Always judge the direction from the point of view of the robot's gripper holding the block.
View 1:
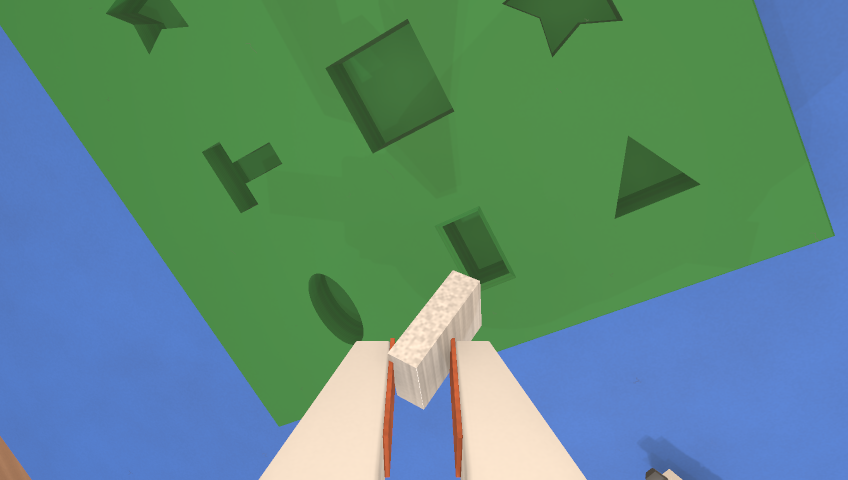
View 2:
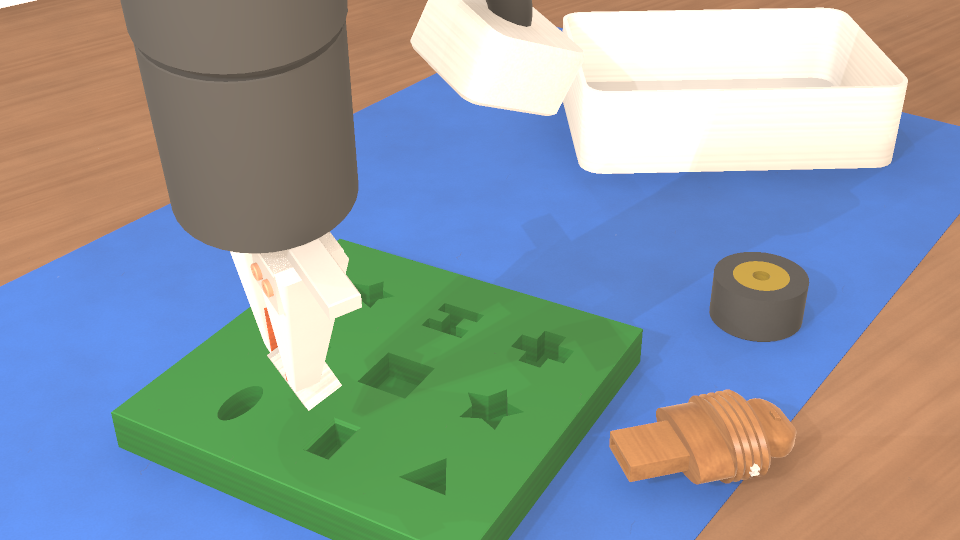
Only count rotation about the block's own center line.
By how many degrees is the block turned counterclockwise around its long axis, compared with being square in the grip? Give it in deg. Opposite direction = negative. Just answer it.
6.2
